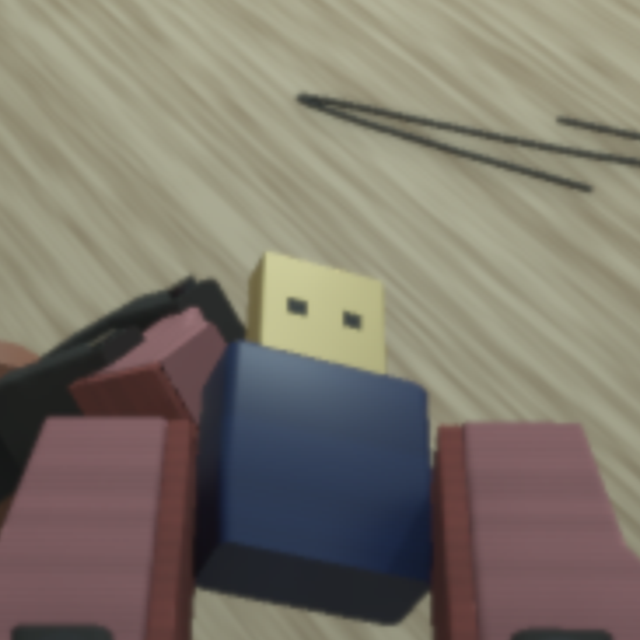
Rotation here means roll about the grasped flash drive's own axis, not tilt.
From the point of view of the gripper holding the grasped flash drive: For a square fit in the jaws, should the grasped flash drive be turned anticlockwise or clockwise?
Anticlockwise
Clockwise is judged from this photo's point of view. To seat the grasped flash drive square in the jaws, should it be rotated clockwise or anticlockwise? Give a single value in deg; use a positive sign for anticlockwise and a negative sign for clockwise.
21
